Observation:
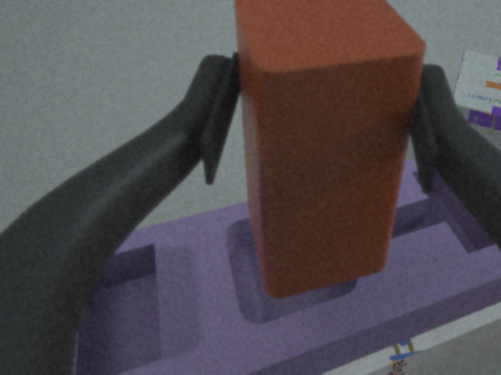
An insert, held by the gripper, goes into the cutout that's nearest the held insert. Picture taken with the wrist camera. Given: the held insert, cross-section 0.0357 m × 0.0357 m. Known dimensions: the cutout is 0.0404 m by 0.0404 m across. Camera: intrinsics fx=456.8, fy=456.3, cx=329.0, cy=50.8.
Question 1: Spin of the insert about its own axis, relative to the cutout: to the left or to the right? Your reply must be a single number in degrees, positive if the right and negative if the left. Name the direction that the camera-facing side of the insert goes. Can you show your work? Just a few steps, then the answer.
Across its lower end, its midline runs from (255,245) to (368,218)
Matched to the cutout, that would run from (255,248) to (367,215)
So it's rolled about 4° to the left
Final answer: -4
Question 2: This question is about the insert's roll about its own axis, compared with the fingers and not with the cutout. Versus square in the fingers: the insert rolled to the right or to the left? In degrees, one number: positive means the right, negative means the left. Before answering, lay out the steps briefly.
Across its lower end, its midline runs from (255,245) to (368,218)
Square in the fingers, that would run from (255,228) to (372,233)
So it's rolled about 18° to the right
Final answer: 18
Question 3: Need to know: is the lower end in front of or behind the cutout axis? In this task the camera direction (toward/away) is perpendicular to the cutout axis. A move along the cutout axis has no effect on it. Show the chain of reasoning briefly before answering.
Lower end at (313,231), cutout at (288,254)
Gap along the axis ≈ 27.2 mm
Pushed straight in, it lands at (311,284)
Its miss has a component of 29.4 px toward the viewer
Scale that way ≈ 2.69 px/mm
Offset = 29.4 / 2.69 = 10.9 mm
Final answer: In front
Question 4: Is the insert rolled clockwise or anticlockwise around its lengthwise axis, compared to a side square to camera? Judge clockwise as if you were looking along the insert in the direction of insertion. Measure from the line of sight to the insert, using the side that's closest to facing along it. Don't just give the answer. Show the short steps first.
Across its lower end, its midline runs from (255,245) to (368,218)
Square to the camera, that would run from (255,229) to (372,233)
So it's rolled about 18° anticlockwise
Final answer: Anticlockwise
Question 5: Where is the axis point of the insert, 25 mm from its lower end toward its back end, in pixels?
(316,172)
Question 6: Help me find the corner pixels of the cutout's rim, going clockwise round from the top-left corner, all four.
(221,224), (322,197), (364,288), (243,330)
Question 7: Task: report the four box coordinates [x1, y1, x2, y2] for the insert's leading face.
[246, 176, 391, 303]
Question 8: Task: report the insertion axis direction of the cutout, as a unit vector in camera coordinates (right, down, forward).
[-0.04, 0.86, 0.52]
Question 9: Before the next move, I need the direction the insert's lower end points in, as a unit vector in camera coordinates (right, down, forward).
[-0.05, 0.85, 0.52]
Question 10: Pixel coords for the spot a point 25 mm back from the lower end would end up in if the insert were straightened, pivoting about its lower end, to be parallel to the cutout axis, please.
(316,172)
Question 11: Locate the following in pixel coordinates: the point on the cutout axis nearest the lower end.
(288,202)
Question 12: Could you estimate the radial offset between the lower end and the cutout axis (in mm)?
13.6
